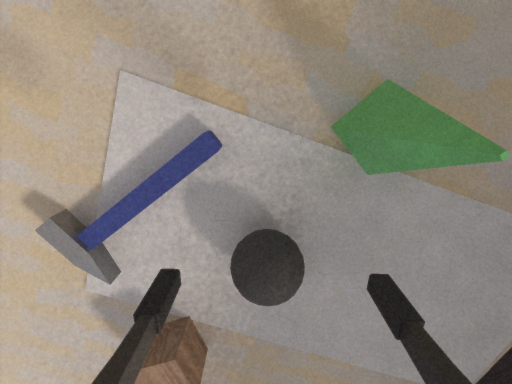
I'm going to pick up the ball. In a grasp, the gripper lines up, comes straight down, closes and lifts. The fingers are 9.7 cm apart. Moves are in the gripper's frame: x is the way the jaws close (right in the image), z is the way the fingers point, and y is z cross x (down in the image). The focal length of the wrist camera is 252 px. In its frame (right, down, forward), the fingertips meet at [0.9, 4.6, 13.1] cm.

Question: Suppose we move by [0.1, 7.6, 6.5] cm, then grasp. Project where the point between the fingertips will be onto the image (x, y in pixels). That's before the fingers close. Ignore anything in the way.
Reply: [266, 303]

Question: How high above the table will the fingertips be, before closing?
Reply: 4.0 cm

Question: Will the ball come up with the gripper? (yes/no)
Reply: no
